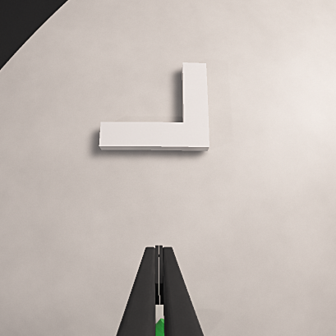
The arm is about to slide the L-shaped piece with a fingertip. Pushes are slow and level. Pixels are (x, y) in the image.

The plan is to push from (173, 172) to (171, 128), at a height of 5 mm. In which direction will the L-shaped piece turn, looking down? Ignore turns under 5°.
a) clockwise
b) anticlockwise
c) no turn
c

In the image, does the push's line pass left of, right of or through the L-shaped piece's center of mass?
Through it

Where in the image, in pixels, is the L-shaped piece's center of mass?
(170, 119)

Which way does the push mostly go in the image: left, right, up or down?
up
